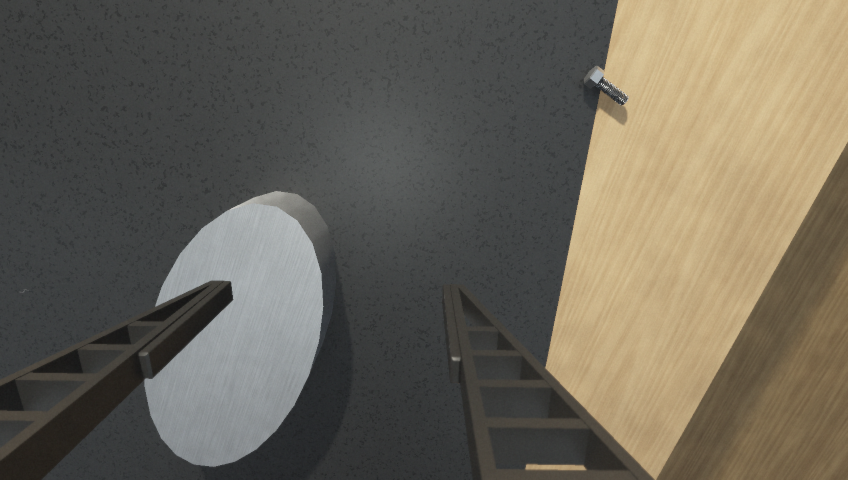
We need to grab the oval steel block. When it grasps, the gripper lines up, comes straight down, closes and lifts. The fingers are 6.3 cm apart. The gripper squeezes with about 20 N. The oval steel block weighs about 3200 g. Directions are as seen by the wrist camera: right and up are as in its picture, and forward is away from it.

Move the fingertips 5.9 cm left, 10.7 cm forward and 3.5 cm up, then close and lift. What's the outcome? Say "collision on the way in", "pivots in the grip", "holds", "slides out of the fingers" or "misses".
slides out of the fingers
